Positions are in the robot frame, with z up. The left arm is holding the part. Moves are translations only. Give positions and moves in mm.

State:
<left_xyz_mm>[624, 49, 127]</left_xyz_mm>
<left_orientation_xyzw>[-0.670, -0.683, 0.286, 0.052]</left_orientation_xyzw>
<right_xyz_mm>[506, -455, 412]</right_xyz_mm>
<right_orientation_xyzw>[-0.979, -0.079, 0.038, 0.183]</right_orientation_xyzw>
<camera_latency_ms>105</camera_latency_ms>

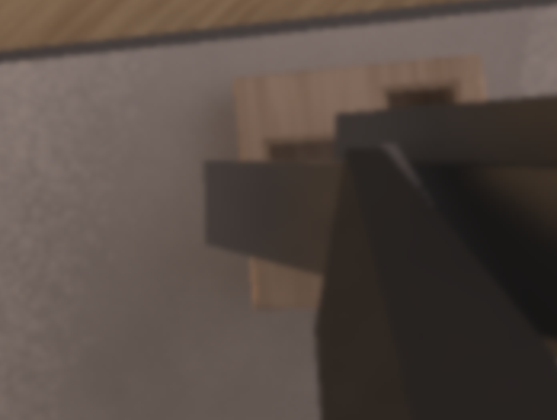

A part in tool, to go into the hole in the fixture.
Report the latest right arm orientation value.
[-0.979, -0.079, 0.038, 0.183]
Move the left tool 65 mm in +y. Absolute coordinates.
[624, 114, 127]
